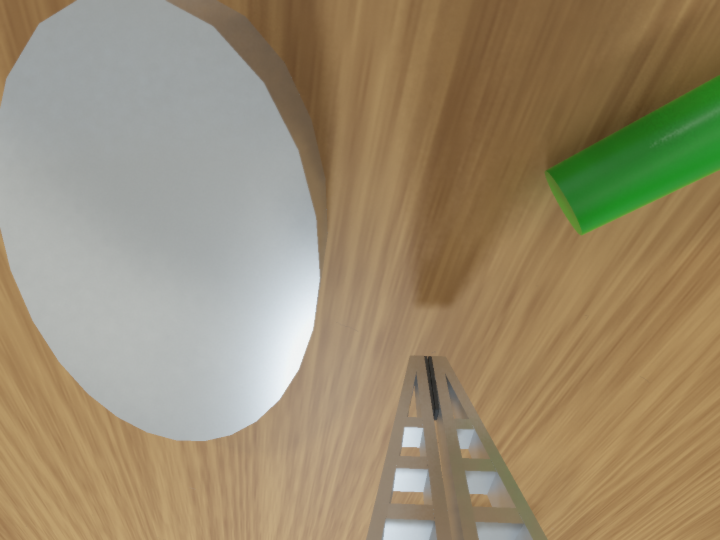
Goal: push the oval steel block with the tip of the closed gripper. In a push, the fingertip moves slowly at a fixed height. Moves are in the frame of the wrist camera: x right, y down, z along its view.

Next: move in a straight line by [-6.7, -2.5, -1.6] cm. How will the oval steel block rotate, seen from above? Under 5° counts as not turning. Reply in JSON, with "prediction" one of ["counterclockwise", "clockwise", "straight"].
{"prediction": "straight"}

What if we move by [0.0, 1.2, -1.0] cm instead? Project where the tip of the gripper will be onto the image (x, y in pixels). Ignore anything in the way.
[432, 415]

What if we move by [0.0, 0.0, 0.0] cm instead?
[426, 361]
